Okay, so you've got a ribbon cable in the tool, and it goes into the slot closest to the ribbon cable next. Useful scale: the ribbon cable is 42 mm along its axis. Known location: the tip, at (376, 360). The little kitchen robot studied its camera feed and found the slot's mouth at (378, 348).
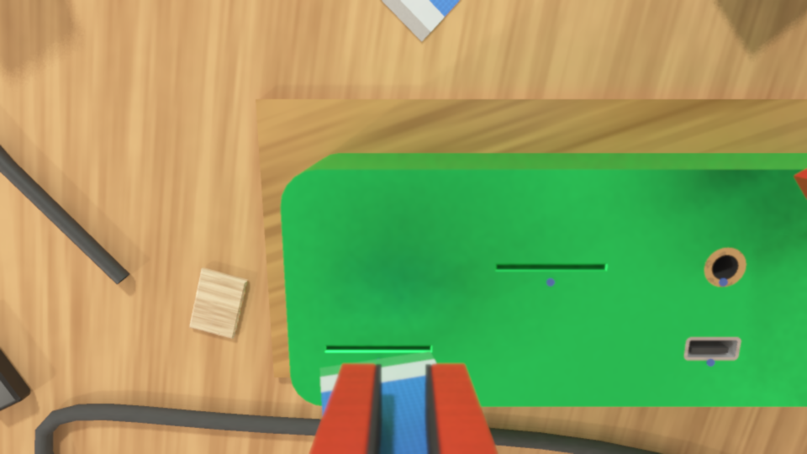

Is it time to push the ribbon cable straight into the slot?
No. Tilt the ribbon cable's tail end 11 deg left, pivoting on its tip. Turn it 4 deg clockwise, as seen from its tail end. Move the ribbon cable 2 mm away from the camera. Then guide it straight in.
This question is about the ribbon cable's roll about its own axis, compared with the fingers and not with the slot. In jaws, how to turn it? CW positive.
+4°
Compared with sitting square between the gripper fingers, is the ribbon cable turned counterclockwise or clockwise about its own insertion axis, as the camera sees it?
Counterclockwise
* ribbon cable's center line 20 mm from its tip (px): (389, 410)
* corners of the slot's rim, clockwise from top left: (325, 346), (431, 346), (431, 351), (326, 351)
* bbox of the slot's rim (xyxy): [325, 346, 431, 351]
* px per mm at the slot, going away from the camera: 3.6
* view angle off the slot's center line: 27 deg
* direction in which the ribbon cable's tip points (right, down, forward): [-0.19, -0.24, 0.95]
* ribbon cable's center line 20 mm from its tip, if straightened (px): (370, 410)
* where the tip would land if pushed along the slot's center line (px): (378, 340)
